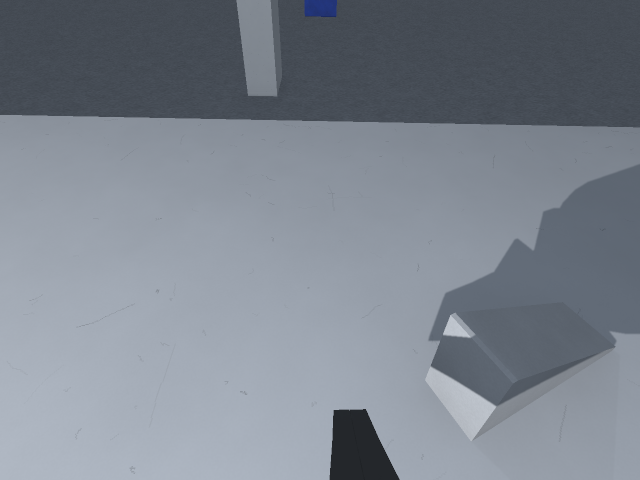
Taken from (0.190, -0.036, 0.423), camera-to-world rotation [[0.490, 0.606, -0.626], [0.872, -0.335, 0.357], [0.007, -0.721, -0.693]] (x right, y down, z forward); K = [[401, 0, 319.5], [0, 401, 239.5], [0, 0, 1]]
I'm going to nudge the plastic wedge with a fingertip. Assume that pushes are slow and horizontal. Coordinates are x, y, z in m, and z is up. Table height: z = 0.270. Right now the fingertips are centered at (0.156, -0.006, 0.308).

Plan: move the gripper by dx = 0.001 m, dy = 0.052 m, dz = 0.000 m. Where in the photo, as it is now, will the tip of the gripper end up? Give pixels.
(487, 350)

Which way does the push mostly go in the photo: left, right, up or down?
right

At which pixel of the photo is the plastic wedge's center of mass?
(513, 357)

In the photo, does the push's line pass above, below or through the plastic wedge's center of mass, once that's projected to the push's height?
Through it

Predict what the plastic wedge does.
It slides along with almost no turn.

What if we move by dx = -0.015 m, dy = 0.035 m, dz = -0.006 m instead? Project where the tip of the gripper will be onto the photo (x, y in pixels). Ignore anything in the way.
(411, 344)

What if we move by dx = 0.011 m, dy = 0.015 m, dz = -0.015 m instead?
(405, 454)

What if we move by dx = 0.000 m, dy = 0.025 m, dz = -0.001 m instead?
(419, 387)

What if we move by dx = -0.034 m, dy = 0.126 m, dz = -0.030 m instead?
(524, 261)

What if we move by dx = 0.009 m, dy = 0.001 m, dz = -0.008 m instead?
(368, 465)

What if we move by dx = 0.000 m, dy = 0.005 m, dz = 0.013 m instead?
(367, 399)
